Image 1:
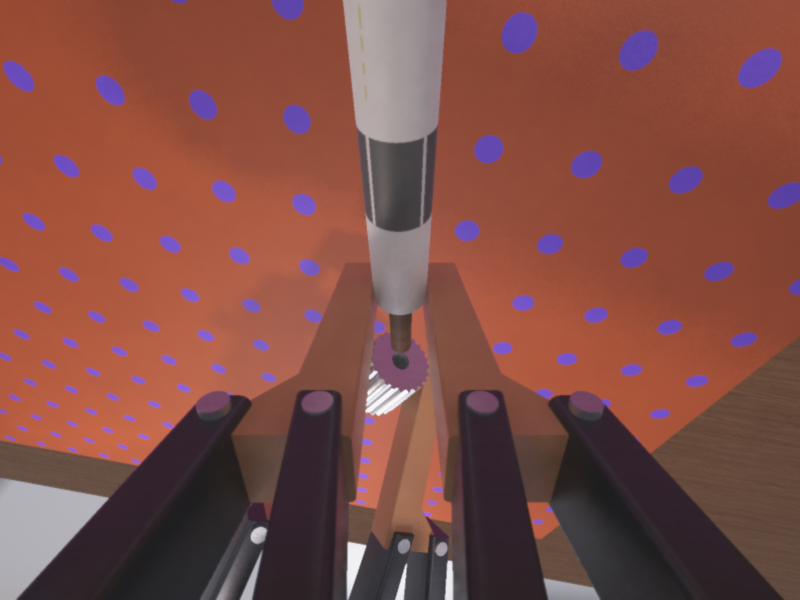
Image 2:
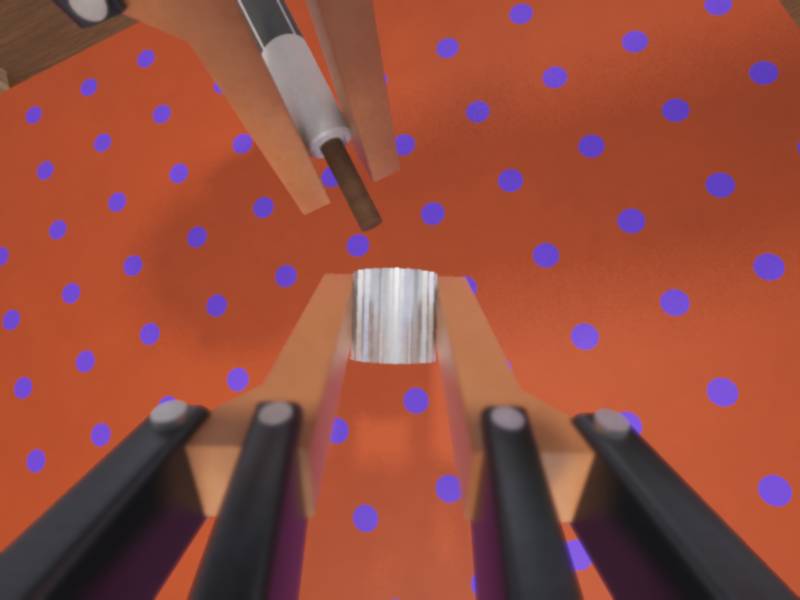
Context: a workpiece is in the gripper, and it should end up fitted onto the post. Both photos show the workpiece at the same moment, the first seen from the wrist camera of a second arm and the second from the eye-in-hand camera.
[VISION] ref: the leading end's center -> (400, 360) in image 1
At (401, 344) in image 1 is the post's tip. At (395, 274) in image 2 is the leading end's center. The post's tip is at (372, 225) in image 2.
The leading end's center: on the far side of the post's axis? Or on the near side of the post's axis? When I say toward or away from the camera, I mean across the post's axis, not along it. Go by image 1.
Far side
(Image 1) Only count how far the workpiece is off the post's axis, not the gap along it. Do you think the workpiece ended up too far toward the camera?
No
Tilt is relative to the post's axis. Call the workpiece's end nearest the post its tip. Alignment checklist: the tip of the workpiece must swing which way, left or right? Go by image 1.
left
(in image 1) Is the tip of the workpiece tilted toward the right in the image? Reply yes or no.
yes
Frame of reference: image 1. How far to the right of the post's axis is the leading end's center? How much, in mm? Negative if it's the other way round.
-0.2
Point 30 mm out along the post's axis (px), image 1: (401, 383)
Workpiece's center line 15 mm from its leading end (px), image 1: (382, 377)
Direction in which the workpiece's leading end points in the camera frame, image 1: [0.46, -0.53, -0.71]
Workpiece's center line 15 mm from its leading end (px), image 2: (394, 327)
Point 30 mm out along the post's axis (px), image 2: (421, 321)
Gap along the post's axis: 14.8 mm
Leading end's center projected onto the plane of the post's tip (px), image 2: (371, 227)
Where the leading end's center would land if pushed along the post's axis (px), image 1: (400, 338)
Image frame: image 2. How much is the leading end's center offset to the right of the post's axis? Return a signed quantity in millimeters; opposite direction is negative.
-0.4
